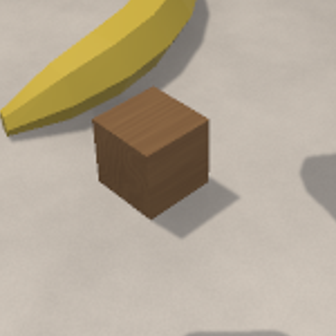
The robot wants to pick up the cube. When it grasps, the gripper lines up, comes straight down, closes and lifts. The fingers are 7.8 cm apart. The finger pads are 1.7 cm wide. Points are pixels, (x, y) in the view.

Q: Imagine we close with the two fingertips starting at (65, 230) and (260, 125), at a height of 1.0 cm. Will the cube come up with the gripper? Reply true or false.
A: true
